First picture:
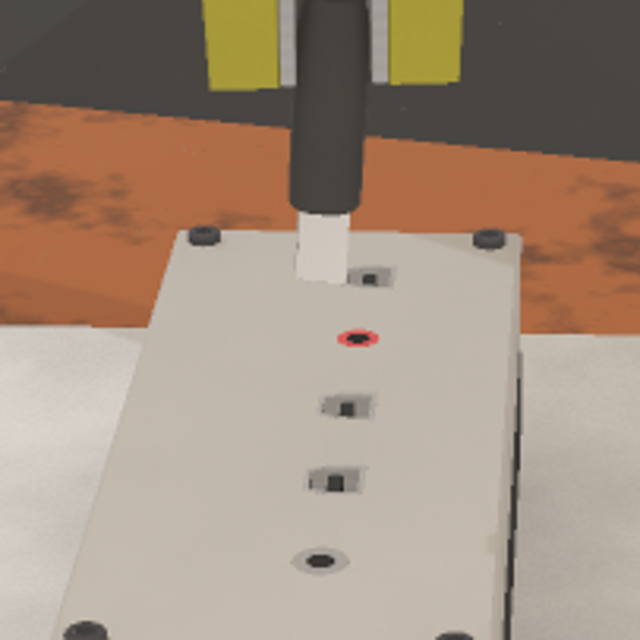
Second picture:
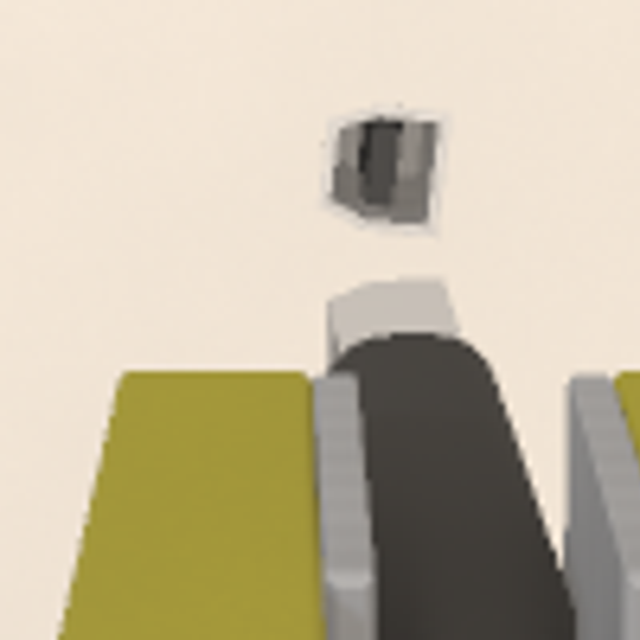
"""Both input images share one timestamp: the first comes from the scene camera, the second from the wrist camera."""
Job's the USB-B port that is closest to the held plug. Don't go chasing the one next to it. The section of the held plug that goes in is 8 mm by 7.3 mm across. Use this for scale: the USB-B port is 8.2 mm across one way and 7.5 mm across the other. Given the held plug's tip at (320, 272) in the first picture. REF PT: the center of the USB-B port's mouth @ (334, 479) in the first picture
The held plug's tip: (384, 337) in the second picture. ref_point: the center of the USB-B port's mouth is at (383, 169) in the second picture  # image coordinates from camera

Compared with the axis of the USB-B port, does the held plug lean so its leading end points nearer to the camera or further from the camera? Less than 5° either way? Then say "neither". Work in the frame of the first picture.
neither
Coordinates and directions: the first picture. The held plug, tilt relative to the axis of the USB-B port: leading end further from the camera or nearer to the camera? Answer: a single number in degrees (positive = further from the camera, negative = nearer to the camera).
3
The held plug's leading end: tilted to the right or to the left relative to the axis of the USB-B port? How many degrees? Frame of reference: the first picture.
left, 4°
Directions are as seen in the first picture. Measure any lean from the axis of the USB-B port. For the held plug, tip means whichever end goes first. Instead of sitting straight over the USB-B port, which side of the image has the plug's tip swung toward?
Left
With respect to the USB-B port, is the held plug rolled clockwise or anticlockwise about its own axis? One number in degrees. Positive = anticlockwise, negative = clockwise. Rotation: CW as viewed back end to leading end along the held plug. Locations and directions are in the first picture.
6
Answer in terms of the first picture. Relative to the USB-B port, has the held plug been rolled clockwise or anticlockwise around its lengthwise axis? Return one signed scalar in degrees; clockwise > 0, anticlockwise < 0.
-6
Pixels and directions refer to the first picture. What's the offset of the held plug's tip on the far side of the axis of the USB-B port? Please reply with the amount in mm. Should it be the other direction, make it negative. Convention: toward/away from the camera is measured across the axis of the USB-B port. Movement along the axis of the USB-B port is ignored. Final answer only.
0.1
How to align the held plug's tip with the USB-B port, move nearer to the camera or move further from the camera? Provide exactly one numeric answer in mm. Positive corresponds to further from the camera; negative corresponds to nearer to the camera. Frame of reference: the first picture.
-0.1
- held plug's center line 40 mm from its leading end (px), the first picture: (334, 18)
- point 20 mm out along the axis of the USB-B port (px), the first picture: (332, 361)
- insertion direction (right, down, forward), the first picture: [0.04, 0.89, 0.46]
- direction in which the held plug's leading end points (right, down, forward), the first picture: [-0.02, 0.86, 0.52]
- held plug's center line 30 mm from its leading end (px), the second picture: (448, 582)
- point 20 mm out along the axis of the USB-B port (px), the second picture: (397, 260)
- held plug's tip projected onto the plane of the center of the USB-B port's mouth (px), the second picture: (362, 167)
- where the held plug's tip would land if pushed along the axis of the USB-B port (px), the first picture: (323, 479)
